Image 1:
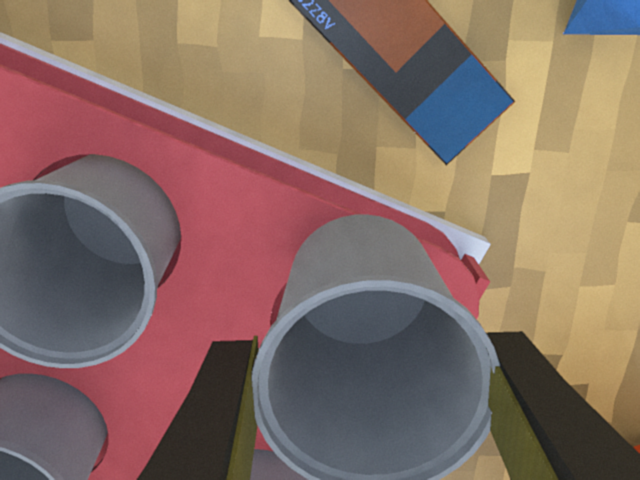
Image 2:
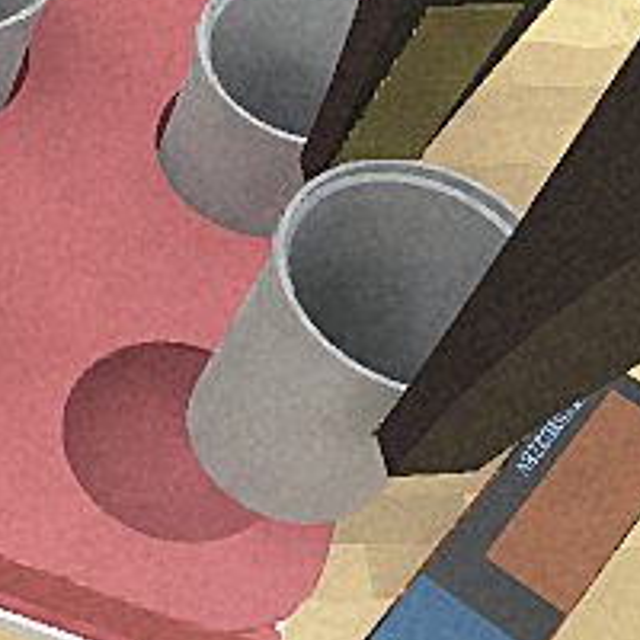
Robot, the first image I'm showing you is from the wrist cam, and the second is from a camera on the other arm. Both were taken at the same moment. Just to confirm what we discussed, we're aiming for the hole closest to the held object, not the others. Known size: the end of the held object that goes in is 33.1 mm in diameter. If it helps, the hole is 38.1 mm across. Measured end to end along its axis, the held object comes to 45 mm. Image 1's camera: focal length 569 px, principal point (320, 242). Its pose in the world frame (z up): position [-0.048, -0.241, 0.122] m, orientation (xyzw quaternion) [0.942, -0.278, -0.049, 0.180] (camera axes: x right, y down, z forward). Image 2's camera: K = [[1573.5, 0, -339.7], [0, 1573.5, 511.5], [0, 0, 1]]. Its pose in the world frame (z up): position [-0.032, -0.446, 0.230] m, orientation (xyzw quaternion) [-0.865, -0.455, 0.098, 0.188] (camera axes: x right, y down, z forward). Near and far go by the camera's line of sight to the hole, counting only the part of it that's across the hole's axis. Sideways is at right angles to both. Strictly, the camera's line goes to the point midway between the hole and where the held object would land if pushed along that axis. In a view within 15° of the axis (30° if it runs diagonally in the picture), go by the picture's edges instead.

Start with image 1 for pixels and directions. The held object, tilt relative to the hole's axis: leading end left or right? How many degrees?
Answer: 1.1° right
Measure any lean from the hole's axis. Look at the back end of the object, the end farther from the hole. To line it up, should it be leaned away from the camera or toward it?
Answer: Away
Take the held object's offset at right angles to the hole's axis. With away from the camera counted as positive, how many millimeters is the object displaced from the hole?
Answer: -15 mm
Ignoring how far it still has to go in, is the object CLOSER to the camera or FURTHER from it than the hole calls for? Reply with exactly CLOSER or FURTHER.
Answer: CLOSER
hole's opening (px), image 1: (344, 325)
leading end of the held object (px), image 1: (361, 282)
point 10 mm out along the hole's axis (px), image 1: (346, 346)
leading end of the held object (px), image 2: (288, 432)
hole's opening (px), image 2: (175, 439)
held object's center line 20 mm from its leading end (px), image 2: (341, 368)
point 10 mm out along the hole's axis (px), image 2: (193, 410)
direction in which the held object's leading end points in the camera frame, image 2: [-0.04, 0.44, 0.90]
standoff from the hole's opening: 0.8 cm
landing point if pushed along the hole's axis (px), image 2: (271, 453)
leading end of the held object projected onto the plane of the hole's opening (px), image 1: (358, 269)
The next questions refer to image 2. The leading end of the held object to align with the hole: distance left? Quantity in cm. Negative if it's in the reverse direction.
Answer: +1.4
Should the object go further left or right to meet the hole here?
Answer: left
